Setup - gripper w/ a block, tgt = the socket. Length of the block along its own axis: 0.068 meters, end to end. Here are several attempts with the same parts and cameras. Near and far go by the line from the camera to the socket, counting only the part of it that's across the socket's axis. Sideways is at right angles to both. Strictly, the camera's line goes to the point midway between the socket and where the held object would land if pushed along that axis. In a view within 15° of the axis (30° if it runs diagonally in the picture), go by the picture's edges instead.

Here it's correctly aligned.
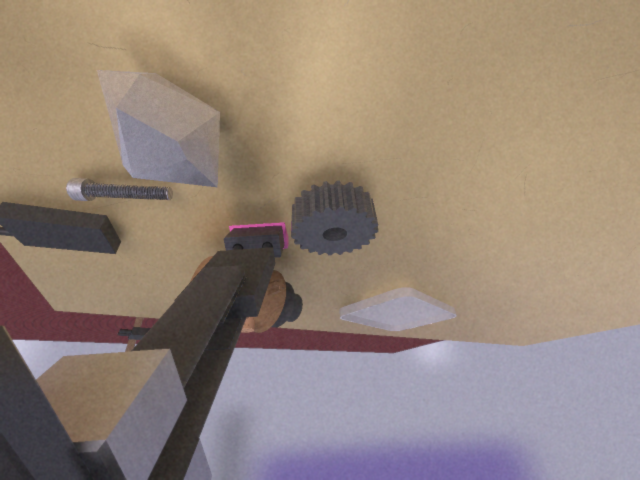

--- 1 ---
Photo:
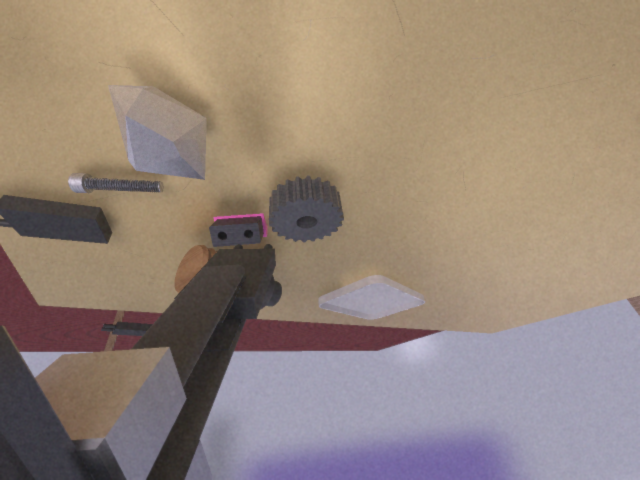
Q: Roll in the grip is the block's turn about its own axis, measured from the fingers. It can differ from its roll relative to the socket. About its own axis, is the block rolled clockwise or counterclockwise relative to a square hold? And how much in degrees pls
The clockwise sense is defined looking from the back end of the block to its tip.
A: clockwise, 3 deg
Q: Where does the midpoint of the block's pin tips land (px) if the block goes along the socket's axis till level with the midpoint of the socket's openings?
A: (260, 233)
